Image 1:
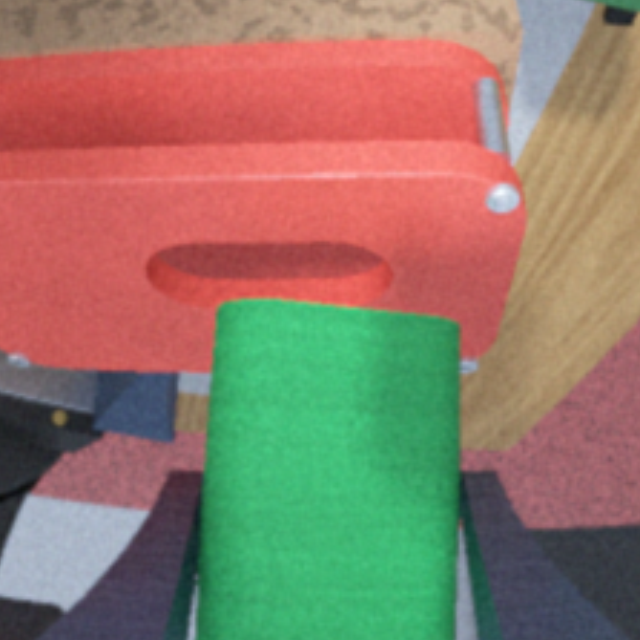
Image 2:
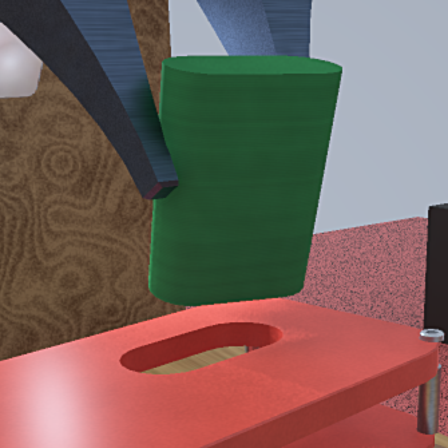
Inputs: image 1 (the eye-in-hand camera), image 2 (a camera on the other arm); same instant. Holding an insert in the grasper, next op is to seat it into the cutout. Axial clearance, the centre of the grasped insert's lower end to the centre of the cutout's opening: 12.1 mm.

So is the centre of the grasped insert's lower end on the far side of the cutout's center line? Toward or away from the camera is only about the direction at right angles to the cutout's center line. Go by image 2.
Yes
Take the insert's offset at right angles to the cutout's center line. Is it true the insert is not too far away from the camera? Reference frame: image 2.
No
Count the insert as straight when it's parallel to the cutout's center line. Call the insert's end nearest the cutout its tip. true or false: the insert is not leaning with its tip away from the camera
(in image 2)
false
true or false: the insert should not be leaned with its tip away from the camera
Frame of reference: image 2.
true
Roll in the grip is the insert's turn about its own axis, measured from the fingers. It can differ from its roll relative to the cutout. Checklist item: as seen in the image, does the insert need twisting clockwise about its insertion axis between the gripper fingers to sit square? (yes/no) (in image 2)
No
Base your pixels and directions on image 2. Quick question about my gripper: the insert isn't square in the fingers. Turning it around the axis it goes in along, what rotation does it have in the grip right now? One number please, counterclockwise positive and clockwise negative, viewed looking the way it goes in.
-16.1°
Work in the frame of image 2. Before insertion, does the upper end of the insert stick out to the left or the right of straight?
right
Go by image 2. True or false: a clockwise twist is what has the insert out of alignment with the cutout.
True
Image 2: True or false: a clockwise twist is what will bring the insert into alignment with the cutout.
False
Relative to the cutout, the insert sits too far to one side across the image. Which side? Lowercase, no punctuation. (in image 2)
right
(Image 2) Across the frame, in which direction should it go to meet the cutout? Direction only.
left
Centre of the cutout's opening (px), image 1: x=267, y=278
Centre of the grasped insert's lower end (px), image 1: x=341, y=320
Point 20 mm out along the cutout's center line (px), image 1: x=260, y=378
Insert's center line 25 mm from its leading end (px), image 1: x=335, y=470
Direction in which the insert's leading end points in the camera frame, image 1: [0.04, -0.92, 0.39]
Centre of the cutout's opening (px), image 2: x=203, y=345
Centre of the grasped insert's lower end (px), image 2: x=227, y=284
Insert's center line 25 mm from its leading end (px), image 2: x=238, y=191
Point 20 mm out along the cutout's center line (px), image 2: x=199, y=266
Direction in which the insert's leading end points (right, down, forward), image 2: [-0.06, 0.86, 0.51]
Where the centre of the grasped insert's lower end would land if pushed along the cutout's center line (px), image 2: x=228, y=328
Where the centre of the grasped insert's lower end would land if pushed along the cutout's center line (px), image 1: x=341, y=260
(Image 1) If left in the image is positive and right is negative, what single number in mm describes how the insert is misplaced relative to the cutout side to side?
-13.1 mm
